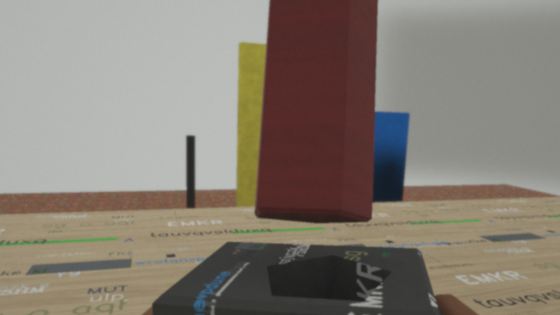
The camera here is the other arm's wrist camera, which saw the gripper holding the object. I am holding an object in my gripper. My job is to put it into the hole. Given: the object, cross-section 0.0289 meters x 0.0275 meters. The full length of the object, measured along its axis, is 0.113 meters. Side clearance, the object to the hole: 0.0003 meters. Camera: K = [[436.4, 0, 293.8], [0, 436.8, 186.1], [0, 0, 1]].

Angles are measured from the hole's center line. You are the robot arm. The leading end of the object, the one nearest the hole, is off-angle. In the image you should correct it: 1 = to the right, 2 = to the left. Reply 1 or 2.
1
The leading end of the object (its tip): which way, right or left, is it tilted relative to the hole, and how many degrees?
Left, 4°
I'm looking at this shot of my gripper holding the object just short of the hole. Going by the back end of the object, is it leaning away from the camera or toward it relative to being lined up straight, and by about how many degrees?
Away from the camera, 18°
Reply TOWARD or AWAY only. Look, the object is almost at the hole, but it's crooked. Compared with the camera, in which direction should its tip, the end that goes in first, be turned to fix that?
AWAY
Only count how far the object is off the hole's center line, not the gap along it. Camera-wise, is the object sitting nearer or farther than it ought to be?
farther
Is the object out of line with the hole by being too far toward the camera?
No
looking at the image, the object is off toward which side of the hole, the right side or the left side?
the left side
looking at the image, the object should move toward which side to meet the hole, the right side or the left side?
the right side
